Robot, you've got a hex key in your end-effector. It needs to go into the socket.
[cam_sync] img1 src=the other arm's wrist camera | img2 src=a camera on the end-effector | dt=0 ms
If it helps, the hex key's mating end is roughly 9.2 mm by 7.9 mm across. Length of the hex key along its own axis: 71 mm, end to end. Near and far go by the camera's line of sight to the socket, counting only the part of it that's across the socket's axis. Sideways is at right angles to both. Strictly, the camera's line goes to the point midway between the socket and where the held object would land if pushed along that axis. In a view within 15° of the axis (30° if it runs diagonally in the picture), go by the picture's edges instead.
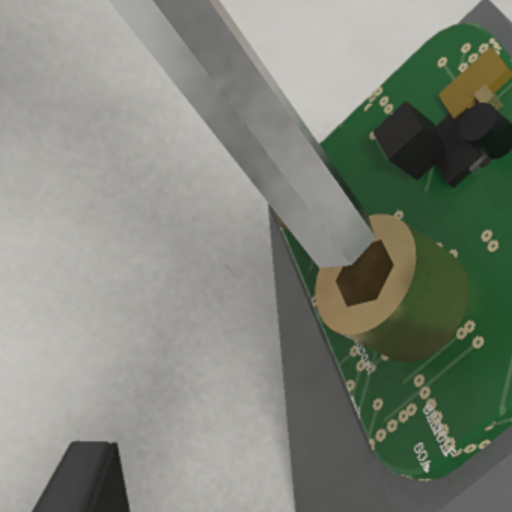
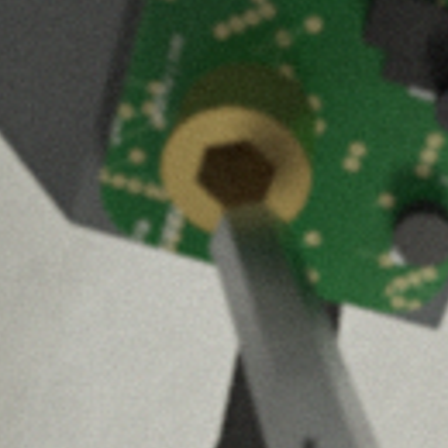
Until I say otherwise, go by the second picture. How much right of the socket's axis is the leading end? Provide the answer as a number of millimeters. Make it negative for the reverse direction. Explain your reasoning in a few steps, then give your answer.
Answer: Leading end at (249, 233), socket at (235, 174)
Gap along the axis ≈ 8.1 mm
Pushed straight in, it lands at (257, 195)
Its miss has a component of 26.2 px right
Scale that way ≈ 8.7 px/mm
Offset = 26.2 / 8.7 = 3.0 mm
So: 3.0
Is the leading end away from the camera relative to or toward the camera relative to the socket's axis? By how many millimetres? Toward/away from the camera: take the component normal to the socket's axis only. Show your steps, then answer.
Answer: The second picture: leading end at (249, 233), socket at (235, 174)
The first picture: leading end at (345, 243), socket at (364, 273)
Let g be the gap along the axis, d the offset away from the second picture's camera, and s the offset to the right in the second picture
s ≈ 3.0 mm
In the second picture it looks 5.9 mm out along the axis: 0.52 g + 0.85 d - 0.02 s = 5.9
In the first picture it looks 3.8 mm out along the axis: 0.72 g - 0.64 d - 0.25 s = 3.8
Solving: g = 8.1 mm, d = 2.0 mm
So: Away, 2.0 mm
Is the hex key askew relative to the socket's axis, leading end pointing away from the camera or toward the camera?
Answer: Away
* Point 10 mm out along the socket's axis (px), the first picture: (313, 244)
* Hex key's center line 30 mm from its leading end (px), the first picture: (215, 67)
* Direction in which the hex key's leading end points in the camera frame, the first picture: [0.41, 0.61, 0.68]
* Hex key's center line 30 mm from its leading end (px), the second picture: (308, 404)
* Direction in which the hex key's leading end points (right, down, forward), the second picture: [-0.24, -0.44, 0.86]
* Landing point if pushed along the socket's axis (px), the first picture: (385, 267)
